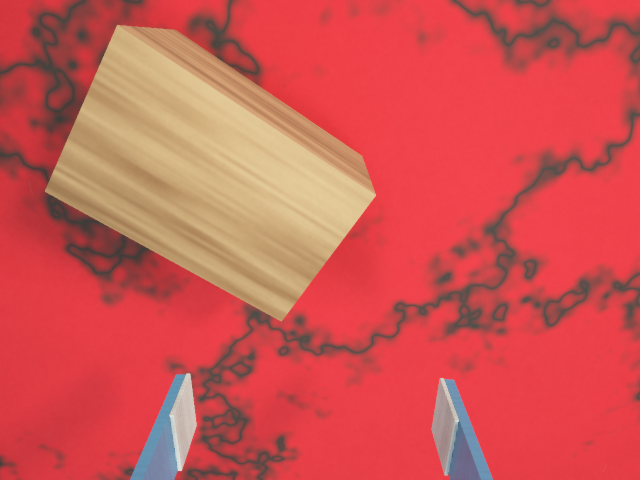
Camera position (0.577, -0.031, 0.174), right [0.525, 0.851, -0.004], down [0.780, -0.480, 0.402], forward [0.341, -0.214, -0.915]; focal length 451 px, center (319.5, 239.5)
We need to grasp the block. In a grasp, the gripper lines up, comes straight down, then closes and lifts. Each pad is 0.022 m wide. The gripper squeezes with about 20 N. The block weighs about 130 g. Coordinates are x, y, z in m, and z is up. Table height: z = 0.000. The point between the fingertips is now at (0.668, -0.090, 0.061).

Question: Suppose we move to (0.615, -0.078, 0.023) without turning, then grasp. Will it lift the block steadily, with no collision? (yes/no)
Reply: no

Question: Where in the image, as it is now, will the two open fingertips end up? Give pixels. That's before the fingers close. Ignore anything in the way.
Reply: (155, 214) and (376, 219)

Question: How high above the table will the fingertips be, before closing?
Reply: 0.023 m

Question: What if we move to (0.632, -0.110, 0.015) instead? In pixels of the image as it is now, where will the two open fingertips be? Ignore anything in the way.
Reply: (128, 279) and (324, 282)

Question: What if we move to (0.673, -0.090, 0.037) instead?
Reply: (219, 362) and (426, 366)

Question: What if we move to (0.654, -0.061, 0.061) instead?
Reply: (241, 331) and (501, 336)

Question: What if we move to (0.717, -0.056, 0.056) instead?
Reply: (355, 442) and (575, 446)
